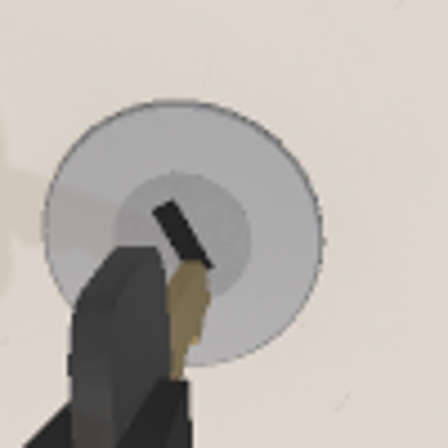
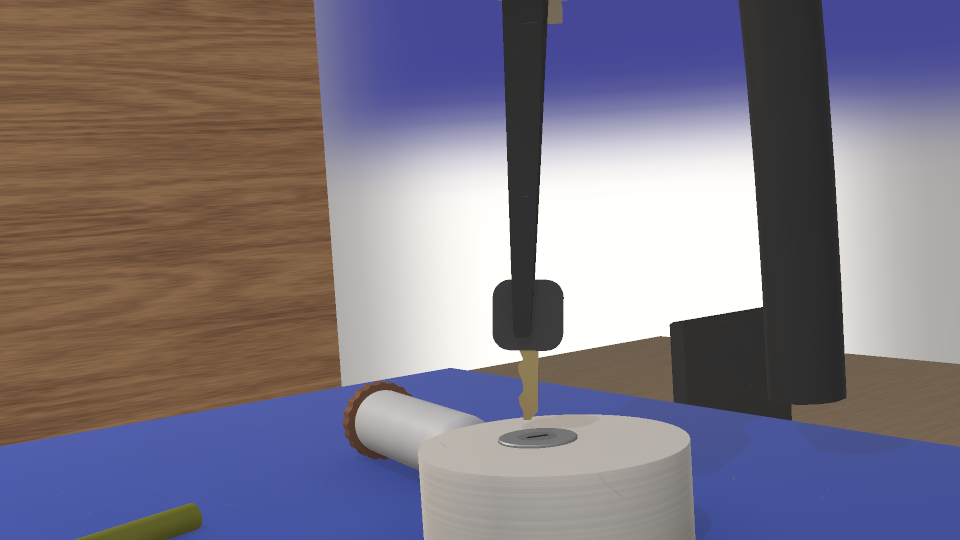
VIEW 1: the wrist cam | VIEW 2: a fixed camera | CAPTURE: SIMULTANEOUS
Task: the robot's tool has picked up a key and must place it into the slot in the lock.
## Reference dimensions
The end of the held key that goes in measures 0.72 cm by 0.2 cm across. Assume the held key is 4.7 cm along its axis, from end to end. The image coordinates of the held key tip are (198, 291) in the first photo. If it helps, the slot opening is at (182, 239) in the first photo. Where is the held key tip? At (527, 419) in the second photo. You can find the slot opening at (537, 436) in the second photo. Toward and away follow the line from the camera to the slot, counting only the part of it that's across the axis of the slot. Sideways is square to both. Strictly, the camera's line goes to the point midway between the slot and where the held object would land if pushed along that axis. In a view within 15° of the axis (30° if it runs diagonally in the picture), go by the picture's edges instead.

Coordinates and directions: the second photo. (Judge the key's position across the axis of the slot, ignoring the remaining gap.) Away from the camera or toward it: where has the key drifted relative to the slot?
Toward it
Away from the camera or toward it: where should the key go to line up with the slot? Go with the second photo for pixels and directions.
Away from it
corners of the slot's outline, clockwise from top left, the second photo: (525, 437), (546, 434), (549, 435), (528, 438)
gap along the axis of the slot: 6.3 mm
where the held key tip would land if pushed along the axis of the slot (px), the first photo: (205, 269)
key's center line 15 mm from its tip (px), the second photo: (527, 374)
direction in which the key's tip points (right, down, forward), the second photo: [-0.01, 1.00, 0.03]
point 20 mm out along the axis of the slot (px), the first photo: (156, 311)
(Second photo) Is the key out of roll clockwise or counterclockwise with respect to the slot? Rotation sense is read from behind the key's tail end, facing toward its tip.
clockwise
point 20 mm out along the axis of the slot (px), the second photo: (534, 377)
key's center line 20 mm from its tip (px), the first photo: (161, 356)
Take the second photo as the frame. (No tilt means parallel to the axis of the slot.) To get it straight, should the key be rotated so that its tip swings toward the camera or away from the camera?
Away from the camera
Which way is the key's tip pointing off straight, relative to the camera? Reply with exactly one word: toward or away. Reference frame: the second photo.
toward
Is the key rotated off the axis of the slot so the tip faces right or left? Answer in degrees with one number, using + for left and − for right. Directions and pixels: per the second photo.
+4
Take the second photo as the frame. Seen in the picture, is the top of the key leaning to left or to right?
right
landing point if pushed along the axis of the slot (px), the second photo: (528, 437)
